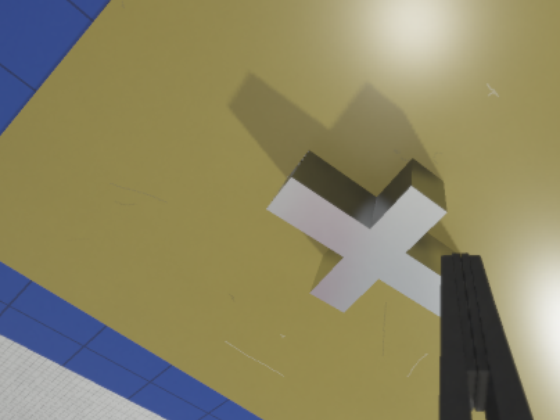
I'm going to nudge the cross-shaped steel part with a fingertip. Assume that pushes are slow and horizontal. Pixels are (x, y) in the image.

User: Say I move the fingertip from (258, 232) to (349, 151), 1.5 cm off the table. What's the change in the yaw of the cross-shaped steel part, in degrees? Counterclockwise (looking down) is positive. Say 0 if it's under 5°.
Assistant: -44
